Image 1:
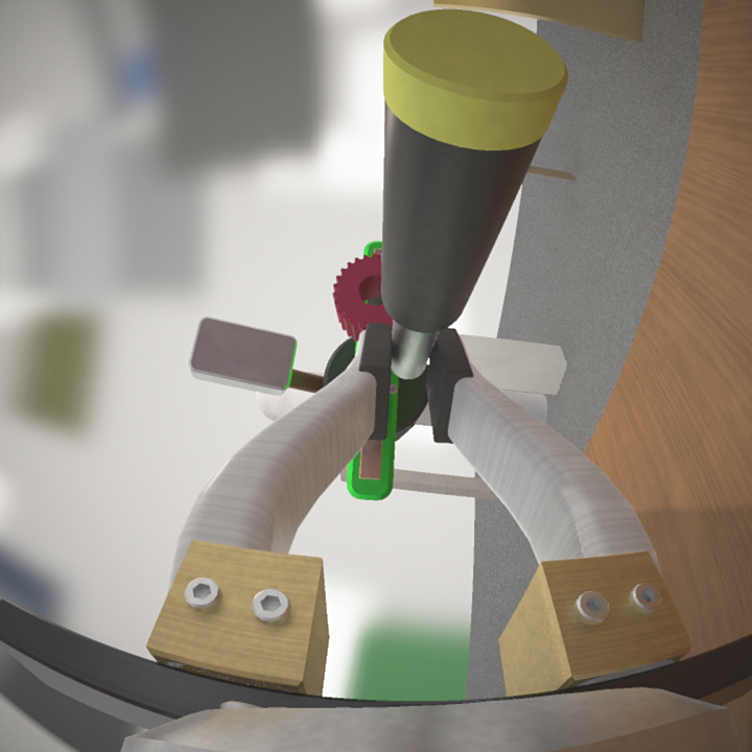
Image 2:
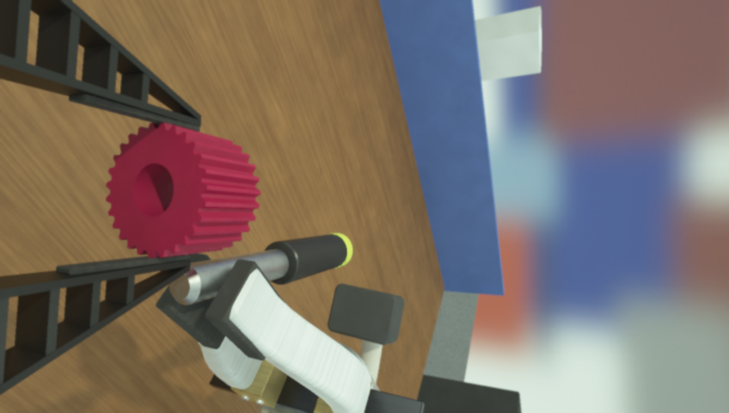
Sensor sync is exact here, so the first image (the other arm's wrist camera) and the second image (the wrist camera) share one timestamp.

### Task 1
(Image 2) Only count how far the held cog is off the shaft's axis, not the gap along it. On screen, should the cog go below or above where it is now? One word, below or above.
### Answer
below

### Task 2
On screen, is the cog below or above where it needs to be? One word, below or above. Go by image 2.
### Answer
above

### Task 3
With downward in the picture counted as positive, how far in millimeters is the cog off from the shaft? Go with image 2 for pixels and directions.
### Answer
-24 mm

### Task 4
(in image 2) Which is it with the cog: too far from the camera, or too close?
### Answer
Too close to the camera, 17 mm.
